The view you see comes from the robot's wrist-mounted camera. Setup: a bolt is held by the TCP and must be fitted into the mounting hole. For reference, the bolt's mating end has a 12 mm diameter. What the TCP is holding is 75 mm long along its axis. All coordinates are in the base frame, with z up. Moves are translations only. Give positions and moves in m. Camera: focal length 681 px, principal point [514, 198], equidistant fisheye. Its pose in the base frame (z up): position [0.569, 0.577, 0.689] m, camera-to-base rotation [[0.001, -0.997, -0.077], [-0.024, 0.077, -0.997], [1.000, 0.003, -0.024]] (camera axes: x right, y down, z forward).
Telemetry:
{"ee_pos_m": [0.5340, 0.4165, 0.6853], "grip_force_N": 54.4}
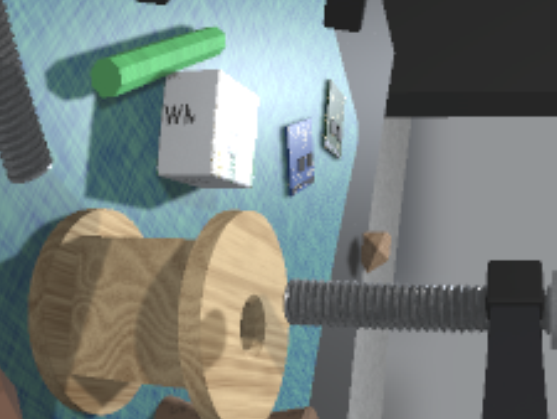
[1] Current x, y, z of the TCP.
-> [0.5340, 0.4165, 0.6853]
